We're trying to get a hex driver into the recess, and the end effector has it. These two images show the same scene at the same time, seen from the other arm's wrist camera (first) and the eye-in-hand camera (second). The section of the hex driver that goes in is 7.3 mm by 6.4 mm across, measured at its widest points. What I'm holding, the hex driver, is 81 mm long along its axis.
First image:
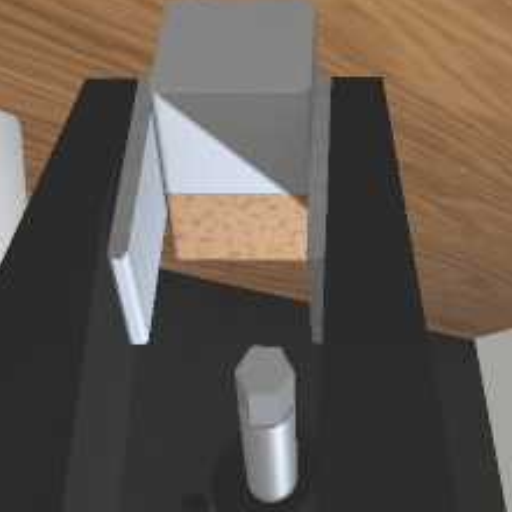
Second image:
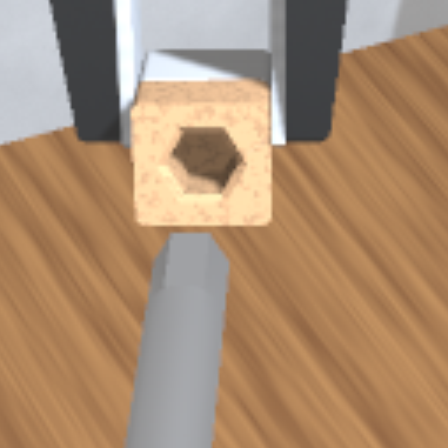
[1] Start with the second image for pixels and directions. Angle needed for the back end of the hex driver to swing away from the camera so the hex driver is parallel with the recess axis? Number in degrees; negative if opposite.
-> -13

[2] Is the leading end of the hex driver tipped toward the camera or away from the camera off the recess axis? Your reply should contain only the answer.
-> Toward

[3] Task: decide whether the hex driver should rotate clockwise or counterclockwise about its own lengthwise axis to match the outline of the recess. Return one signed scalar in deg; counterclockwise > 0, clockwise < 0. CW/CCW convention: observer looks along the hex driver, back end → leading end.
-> 0

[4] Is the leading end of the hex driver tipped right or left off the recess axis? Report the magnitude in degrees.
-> Right, 1°
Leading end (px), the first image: (264, 369)
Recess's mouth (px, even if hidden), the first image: (250, 207)
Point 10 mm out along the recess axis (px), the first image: (255, 267)
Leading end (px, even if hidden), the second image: (191, 259)
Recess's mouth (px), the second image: (202, 165)
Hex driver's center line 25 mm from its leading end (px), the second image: (172, 416)
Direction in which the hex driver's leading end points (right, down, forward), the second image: [0.03, -0.64, 0.77]
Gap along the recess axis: 30 mm
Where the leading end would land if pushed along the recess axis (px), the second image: (201, 166)
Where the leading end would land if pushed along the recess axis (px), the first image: (249, 207)

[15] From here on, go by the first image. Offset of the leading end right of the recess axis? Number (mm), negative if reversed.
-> 0
